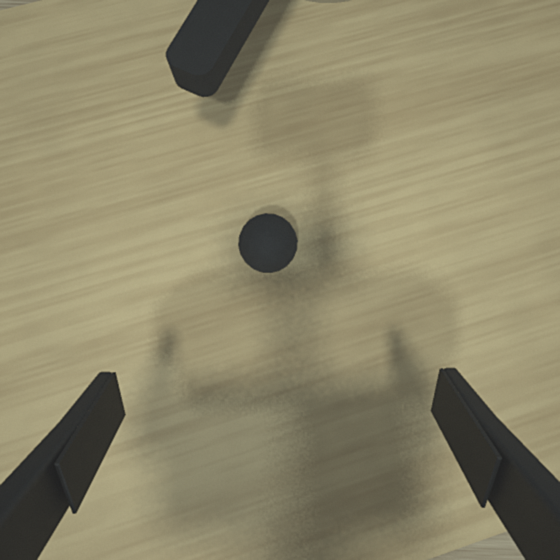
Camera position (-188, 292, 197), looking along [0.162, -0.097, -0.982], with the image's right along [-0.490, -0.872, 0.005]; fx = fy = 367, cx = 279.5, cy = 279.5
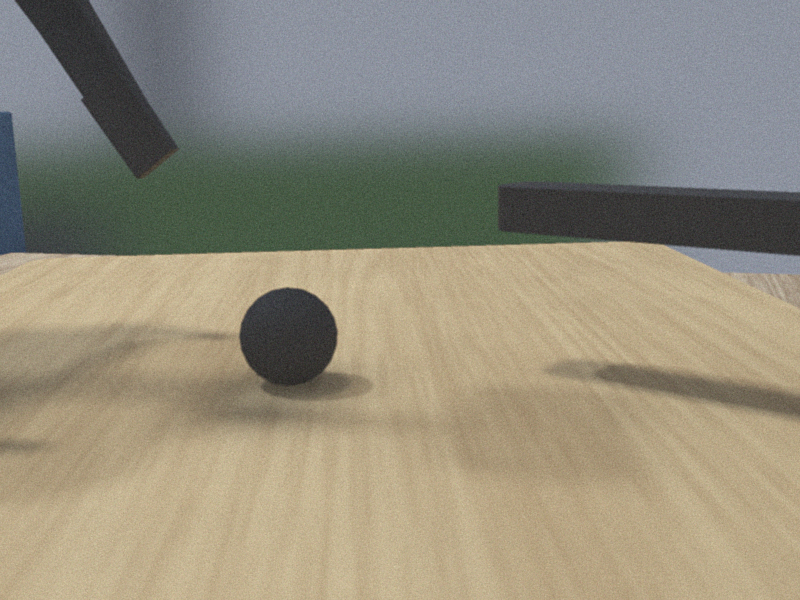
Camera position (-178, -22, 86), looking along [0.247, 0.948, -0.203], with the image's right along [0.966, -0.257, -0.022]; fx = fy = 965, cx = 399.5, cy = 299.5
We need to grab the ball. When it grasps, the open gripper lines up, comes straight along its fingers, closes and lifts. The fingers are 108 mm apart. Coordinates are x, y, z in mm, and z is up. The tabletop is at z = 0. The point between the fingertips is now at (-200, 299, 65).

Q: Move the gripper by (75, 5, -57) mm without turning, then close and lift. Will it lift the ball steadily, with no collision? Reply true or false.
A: true
